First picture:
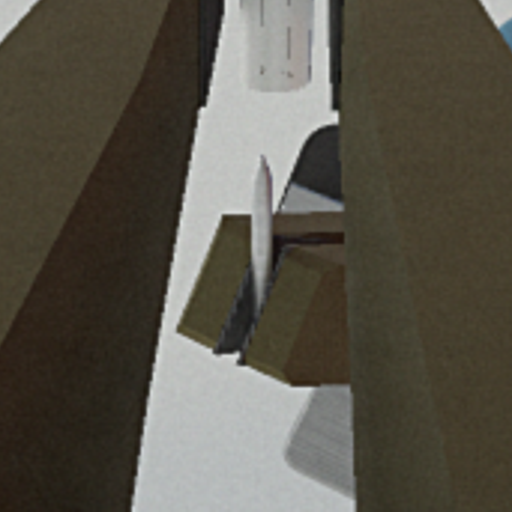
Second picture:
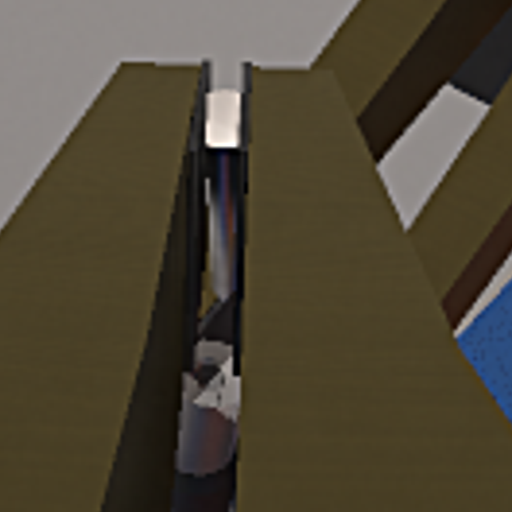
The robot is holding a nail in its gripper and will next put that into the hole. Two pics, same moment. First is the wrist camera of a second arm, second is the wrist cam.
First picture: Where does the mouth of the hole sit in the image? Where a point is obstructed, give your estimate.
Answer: (274, 77)
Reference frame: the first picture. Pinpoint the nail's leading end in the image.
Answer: (262, 155)
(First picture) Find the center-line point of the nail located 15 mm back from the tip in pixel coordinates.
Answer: (262, 252)
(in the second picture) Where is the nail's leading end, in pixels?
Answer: (223, 299)
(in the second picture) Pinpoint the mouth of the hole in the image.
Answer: (210, 373)
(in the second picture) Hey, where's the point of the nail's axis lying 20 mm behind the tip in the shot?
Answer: (223, 191)
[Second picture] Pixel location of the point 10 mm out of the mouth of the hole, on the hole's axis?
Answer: (224, 307)
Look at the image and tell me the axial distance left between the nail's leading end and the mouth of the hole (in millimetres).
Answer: 8.3
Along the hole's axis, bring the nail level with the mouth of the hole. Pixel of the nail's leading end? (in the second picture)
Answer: (211, 354)
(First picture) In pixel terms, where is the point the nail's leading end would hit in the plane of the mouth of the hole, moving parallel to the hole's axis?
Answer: (263, 85)
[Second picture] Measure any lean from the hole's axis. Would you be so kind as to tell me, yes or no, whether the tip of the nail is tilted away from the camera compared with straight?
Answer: Yes
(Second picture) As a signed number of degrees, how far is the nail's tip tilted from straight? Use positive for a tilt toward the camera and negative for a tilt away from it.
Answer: -14.3°
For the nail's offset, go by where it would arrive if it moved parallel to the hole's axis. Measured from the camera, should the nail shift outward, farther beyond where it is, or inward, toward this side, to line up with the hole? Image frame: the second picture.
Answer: Inward
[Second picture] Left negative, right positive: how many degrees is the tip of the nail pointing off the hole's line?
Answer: 5.1°
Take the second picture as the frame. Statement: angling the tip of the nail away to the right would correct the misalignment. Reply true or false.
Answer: false
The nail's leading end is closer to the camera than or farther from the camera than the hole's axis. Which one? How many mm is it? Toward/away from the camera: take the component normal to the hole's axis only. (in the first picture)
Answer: 2.0 mm closer
